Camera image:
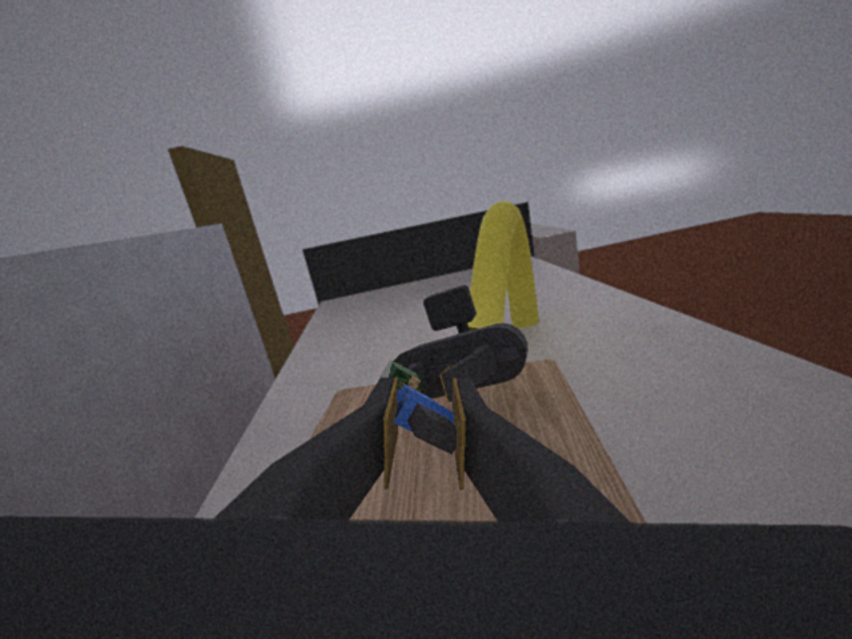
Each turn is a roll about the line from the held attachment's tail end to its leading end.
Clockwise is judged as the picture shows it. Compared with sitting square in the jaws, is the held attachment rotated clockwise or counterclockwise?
clockwise
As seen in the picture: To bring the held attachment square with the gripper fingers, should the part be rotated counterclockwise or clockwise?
counterclockwise
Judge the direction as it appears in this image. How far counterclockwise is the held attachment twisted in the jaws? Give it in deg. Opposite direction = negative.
-31
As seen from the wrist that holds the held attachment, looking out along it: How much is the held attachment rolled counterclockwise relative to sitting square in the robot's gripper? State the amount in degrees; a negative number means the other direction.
-31
